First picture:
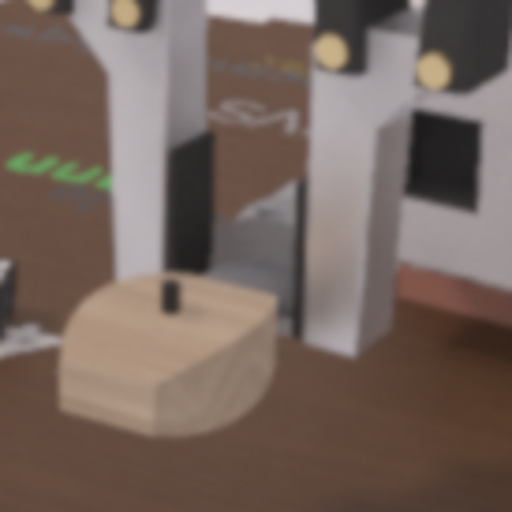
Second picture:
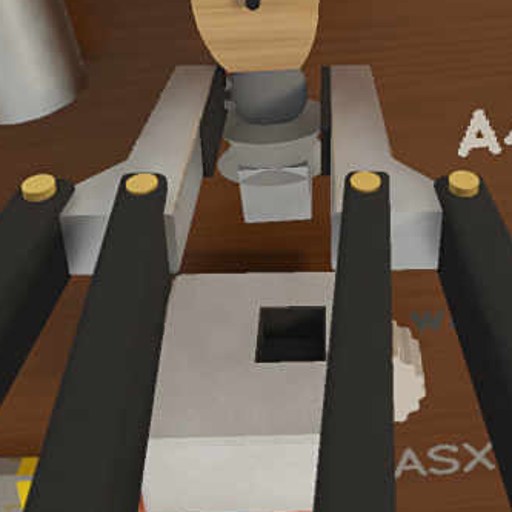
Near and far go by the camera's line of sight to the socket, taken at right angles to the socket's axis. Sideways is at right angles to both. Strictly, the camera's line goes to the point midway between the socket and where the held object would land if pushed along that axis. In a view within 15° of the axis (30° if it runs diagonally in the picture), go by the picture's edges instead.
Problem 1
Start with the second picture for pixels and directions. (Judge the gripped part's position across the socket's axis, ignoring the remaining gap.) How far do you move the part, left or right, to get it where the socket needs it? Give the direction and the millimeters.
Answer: 2.0 mm right
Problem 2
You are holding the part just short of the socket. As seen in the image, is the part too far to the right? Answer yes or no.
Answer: No
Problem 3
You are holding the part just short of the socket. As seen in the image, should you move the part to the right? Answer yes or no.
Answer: Yes
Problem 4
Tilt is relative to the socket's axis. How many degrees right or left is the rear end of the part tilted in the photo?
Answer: 4° left.
